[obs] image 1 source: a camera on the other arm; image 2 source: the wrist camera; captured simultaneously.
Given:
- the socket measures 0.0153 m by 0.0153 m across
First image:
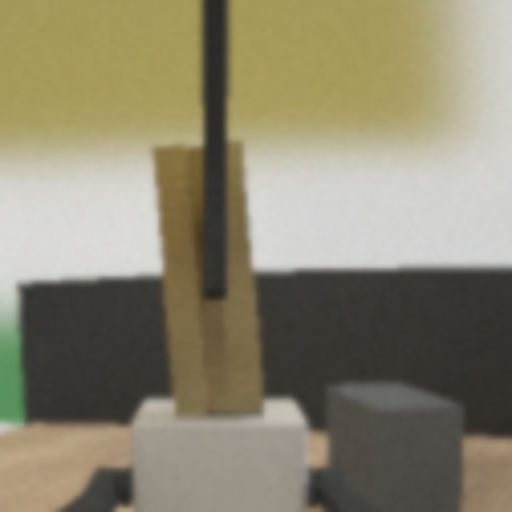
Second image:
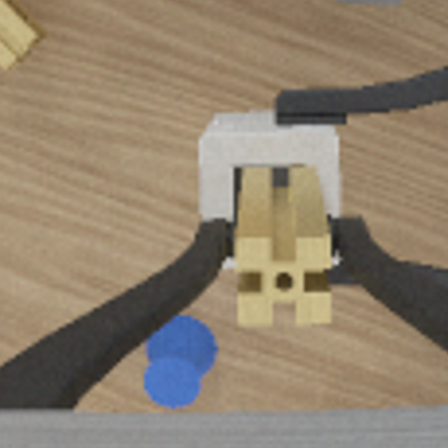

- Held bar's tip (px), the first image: (219, 407)
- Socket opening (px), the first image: (219, 410)
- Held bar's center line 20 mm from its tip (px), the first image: (210, 294)
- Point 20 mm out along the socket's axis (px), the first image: (219, 298)
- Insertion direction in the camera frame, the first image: [0.00, 0.98, 0.19]
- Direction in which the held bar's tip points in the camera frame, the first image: [0.08, 0.98, 0.19]
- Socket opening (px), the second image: (270, 201)
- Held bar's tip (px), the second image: (280, 201)
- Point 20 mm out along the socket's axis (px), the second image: (269, 222)
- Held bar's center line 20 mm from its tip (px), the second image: (282, 231)
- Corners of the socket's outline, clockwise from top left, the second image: (232, 165), (306, 164), (307, 236), (235, 237)
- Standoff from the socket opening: 1 mm
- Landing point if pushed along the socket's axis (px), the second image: (280, 200)
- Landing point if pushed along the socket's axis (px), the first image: (219, 412)

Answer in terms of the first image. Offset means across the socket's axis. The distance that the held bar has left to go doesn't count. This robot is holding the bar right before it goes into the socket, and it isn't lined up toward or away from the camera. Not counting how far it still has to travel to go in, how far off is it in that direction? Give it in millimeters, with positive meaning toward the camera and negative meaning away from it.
+2 mm

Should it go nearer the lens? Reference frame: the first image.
No

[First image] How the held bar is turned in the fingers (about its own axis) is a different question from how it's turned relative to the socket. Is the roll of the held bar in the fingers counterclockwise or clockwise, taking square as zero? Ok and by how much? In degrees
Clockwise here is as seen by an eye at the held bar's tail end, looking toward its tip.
0°

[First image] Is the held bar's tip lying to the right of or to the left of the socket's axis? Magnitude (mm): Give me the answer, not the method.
0 mm

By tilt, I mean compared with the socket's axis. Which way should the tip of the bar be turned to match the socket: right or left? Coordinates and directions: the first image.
Left

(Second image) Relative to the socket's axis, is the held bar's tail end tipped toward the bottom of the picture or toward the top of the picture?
Down
